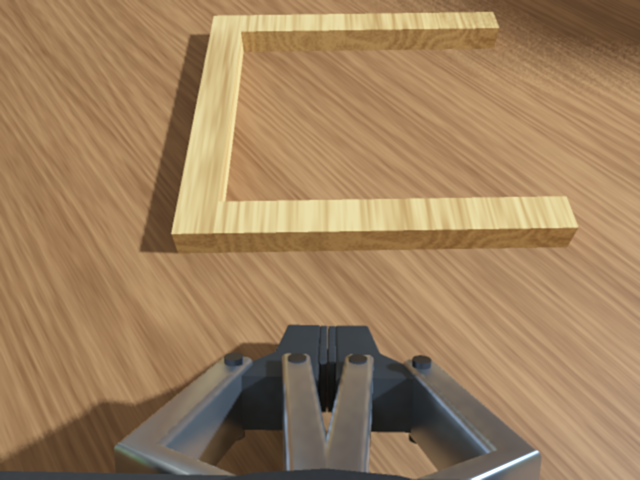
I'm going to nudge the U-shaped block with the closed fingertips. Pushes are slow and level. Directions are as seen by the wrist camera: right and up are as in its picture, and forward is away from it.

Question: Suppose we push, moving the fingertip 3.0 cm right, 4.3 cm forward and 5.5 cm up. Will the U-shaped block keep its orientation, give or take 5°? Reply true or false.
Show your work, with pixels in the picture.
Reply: The push goes from (327, 347) to (405, 175).
In the picture, it goes mostly up.
The center of mass is at (320, 113).
The push's line passes right of the center of mass.
Pushing up, right of the center of mass, turns it counterclockwise.
Answer: false
